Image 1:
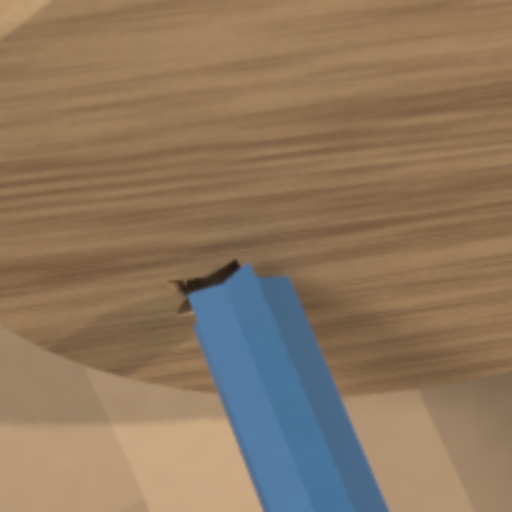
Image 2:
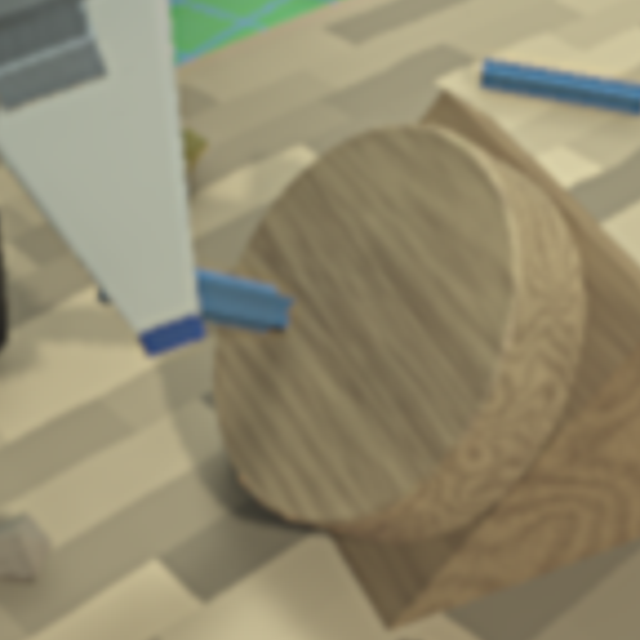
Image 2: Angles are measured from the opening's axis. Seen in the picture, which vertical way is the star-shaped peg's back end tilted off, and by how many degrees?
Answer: Down, 6°

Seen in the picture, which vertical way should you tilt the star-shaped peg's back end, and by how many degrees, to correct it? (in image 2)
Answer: Up, 6°

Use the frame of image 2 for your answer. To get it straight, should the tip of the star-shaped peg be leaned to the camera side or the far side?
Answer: Lean it 14° to the camera side.

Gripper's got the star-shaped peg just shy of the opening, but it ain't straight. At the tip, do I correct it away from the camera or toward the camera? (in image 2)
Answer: Toward

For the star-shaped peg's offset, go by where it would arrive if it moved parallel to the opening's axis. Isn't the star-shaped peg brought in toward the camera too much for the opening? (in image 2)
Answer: Yes

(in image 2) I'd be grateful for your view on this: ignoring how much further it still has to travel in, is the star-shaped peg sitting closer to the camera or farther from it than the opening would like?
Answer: closer

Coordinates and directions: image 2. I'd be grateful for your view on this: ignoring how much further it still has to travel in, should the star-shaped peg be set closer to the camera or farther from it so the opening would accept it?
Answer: farther

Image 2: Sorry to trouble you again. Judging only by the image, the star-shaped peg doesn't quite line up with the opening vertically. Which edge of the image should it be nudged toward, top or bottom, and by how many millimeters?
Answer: Bottom, 1 mm

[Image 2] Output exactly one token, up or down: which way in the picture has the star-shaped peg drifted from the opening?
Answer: up

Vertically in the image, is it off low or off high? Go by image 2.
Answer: High
